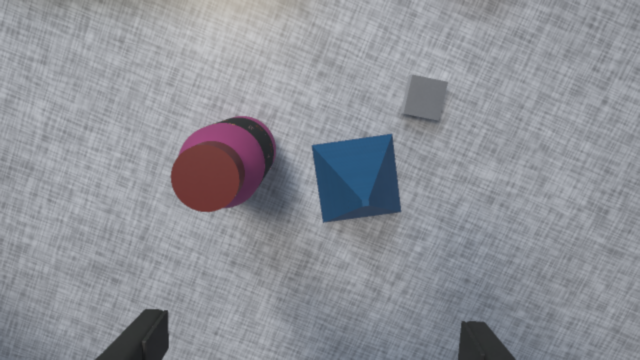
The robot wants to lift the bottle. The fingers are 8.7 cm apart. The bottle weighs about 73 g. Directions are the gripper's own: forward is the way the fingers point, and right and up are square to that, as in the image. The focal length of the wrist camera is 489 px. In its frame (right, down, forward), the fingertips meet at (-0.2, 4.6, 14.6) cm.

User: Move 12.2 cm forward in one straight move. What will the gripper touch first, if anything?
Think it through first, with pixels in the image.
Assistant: Path of the gripper's tip: (314, 334) to (318, 222)
Height above the table: 15.7 cm to 3.4 cm
Nothing is in the way.
Answer: Nothing

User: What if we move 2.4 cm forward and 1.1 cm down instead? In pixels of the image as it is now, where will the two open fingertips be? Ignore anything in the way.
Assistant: (190, 323) and (438, 332)

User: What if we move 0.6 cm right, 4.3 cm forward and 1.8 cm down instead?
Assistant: (219, 317) and (439, 325)

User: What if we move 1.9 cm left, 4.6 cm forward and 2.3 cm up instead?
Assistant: (153, 214) and (381, 222)

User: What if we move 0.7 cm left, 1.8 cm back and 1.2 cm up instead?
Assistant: (120, 318) and (456, 331)

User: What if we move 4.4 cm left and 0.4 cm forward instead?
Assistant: (31, 317) and (314, 327)
